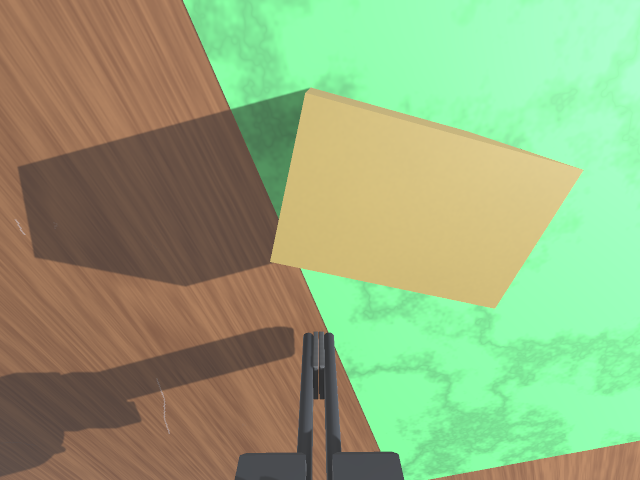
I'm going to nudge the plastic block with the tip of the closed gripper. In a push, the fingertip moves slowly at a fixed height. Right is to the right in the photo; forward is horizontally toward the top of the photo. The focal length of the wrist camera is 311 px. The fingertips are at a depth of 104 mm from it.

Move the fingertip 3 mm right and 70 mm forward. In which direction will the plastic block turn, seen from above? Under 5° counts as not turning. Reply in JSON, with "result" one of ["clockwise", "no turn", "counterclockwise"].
{"result": "clockwise"}
